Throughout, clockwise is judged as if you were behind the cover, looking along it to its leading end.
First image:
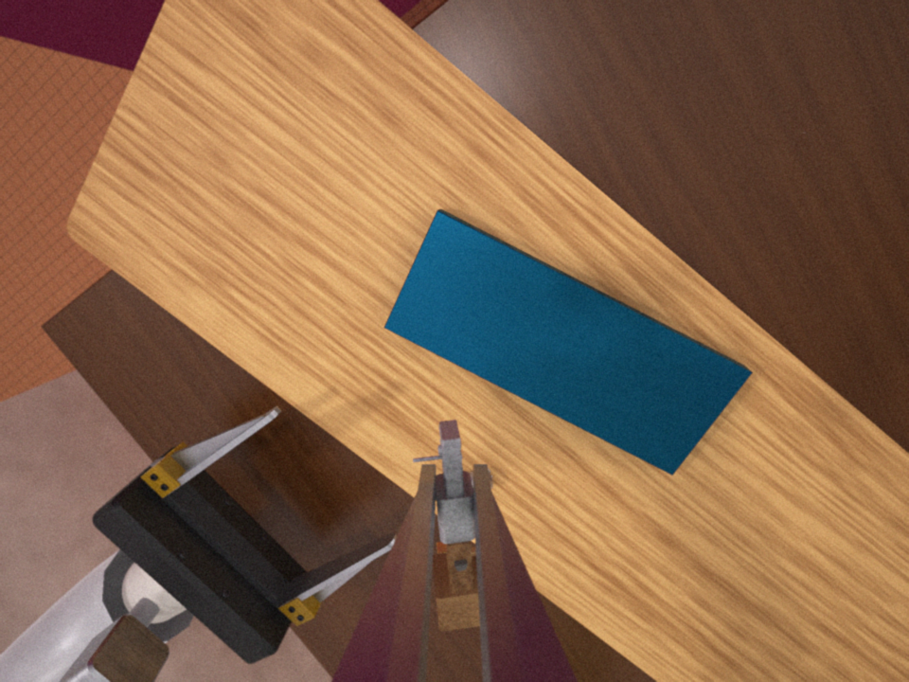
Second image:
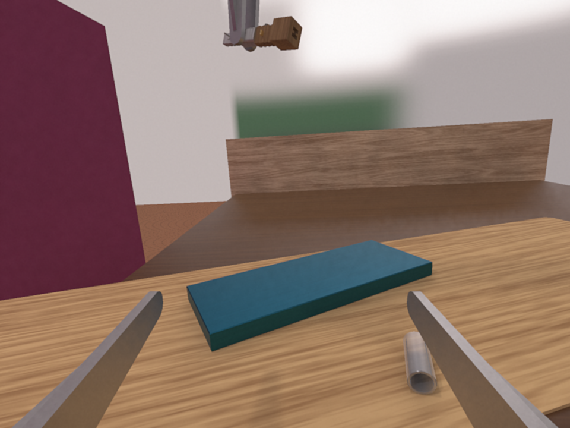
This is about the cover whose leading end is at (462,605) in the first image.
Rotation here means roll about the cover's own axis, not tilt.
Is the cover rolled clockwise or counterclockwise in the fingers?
Counterclockwise

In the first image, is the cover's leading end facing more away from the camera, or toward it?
Away
